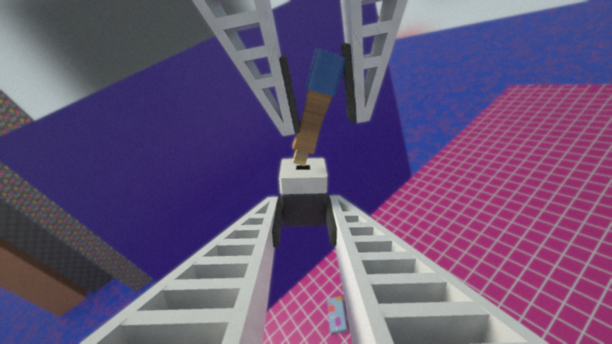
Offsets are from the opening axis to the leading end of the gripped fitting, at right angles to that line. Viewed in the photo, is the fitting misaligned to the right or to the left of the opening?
Left
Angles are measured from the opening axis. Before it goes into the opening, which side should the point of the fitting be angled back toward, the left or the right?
It should be angled back toward the right.
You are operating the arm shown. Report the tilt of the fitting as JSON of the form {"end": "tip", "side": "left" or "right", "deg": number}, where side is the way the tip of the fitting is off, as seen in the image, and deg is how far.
{"end": "tip", "side": "left", "deg": 17}
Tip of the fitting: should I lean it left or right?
Right.
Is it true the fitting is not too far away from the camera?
Yes
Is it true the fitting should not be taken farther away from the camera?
No
